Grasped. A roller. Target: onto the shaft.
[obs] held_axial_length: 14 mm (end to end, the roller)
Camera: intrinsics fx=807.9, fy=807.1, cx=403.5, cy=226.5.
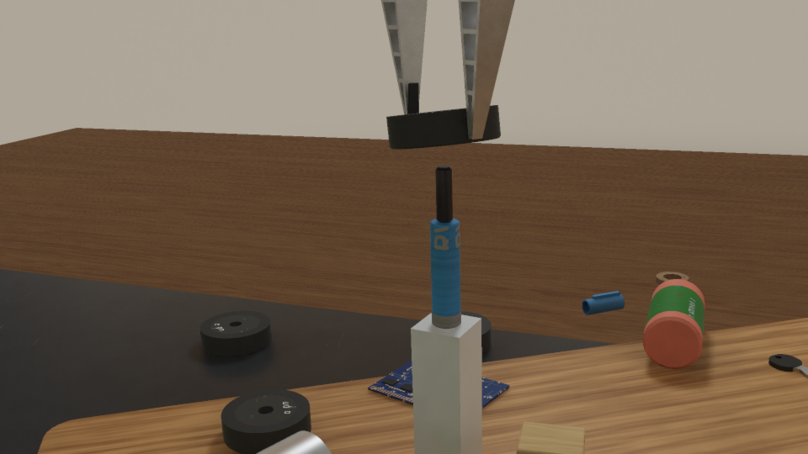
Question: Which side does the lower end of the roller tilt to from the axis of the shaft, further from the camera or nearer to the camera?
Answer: Nearer

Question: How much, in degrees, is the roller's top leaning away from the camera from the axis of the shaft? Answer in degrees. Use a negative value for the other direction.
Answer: +8

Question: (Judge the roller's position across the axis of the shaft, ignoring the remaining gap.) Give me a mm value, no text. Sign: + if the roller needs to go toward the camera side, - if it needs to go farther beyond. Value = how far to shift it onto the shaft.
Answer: 4.5

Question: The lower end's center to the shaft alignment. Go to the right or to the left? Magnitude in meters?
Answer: Left, 0.0008 m

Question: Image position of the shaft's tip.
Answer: [443, 166]

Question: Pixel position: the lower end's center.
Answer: [445, 143]

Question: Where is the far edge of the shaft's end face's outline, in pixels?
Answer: [443, 165]

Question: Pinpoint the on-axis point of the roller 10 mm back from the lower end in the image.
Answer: [443, 120]

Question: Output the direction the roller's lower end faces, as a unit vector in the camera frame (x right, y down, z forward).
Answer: [0.11, 0.98, 0.14]

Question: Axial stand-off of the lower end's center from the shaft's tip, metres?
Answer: 0.0098 m

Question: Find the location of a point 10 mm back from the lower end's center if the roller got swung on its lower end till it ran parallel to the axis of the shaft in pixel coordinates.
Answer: [444, 120]

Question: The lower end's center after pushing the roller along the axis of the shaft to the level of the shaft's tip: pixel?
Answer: [445, 164]
